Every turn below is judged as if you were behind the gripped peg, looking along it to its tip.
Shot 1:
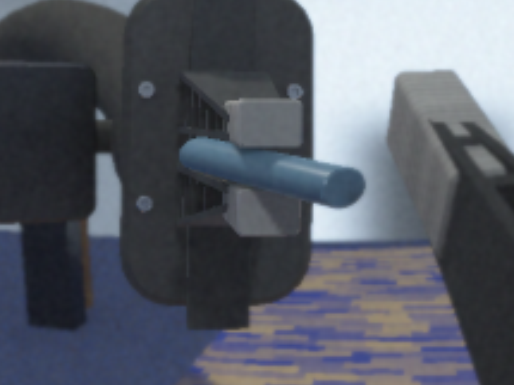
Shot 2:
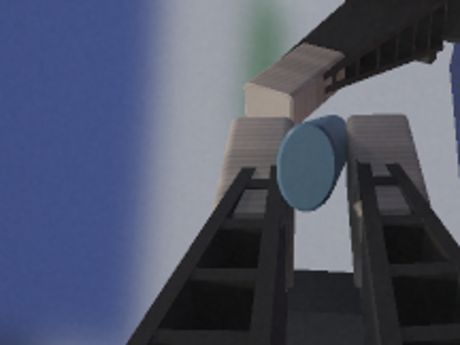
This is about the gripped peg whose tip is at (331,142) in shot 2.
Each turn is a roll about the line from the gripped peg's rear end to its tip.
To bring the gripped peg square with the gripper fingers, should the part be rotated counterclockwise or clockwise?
counterclockwise

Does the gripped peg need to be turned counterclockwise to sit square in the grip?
yes
